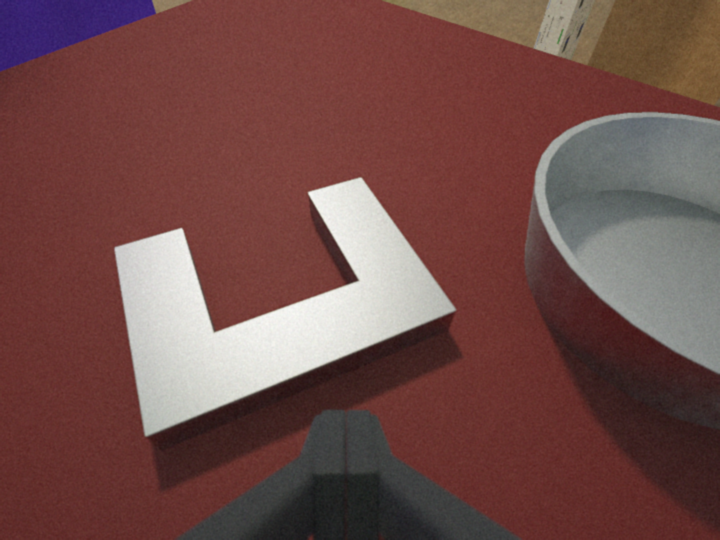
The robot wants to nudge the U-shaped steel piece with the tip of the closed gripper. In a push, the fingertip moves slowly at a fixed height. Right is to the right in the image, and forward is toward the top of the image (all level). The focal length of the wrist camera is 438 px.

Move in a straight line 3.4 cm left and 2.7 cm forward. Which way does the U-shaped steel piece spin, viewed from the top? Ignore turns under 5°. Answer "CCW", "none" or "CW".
CW
